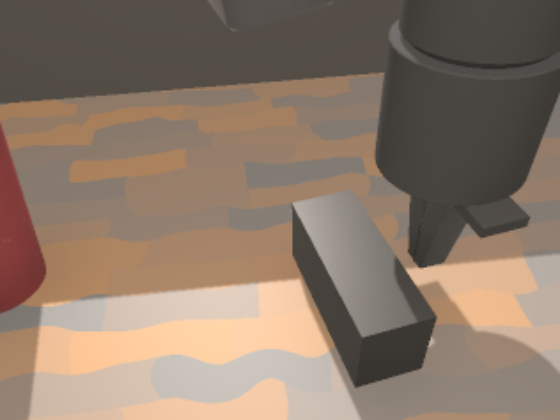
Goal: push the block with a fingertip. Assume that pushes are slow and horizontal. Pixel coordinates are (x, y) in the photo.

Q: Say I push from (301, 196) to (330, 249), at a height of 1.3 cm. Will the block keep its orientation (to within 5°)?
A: Yes
